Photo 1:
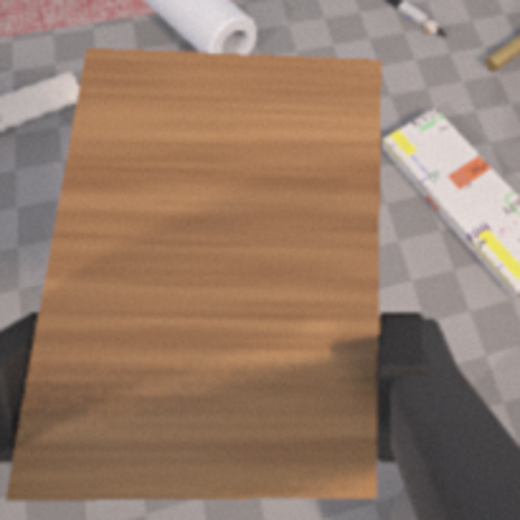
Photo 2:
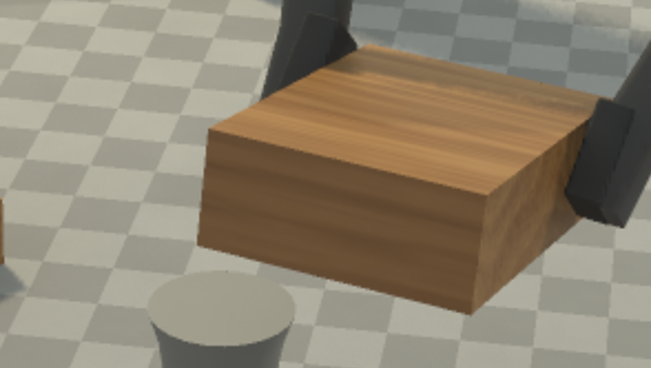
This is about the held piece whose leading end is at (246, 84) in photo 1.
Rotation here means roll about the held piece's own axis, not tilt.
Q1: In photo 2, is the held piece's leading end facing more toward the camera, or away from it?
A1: Toward
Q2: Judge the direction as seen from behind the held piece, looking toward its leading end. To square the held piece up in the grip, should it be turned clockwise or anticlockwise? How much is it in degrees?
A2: 4° anticlockwise
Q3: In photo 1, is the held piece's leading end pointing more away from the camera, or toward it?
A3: Away
